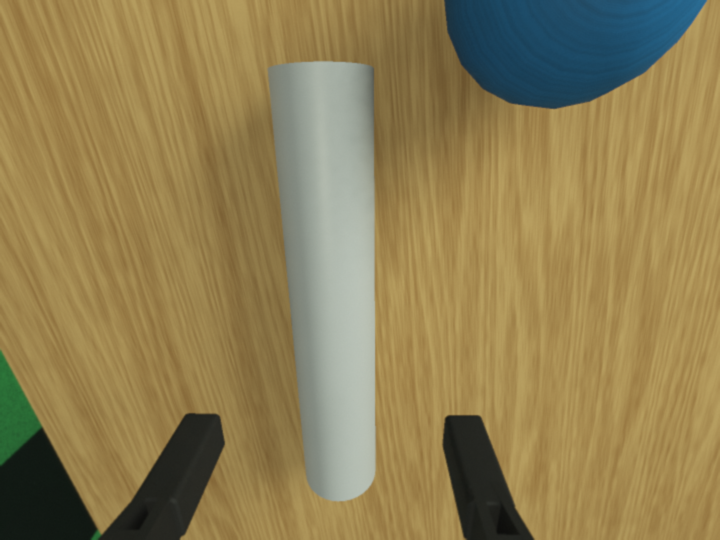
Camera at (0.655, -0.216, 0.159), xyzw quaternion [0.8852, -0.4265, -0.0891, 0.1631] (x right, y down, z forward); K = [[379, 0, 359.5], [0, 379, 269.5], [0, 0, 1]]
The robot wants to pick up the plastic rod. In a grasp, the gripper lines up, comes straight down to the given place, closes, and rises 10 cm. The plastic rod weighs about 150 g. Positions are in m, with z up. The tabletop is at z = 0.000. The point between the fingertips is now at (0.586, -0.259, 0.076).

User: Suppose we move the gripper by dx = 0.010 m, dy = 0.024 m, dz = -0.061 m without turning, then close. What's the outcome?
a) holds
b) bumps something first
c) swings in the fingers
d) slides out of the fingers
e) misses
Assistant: a

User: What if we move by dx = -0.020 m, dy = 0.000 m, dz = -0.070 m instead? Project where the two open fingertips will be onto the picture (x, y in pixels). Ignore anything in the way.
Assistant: (254, 342) and (385, 342)

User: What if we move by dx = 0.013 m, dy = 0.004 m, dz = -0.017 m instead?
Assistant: (254, 356) and (452, 356)
